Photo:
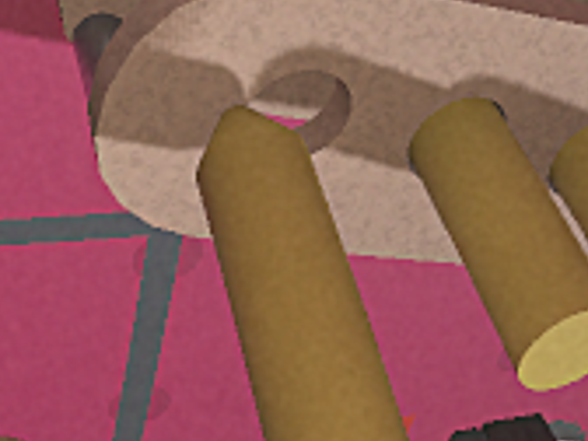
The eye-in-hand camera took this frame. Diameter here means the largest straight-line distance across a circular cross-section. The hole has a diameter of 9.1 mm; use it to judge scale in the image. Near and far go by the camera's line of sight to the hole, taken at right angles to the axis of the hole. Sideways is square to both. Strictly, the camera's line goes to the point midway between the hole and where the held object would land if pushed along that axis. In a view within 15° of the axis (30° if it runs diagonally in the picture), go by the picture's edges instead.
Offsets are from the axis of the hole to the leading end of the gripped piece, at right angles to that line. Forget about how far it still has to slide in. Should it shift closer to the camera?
No
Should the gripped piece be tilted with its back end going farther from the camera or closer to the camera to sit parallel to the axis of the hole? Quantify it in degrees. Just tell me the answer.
closer, 4.0°
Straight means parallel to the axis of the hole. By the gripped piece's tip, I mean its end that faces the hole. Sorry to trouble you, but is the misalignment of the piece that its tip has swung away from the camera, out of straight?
No
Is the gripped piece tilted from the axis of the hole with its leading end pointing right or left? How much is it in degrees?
right, 2.4°
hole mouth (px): (296, 117)
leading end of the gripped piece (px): (236, 117)
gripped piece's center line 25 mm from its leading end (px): (322, 395)
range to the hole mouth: 9.7 cm
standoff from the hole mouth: 0 mm
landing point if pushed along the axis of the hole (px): (235, 115)
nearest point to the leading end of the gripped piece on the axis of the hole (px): (297, 119)
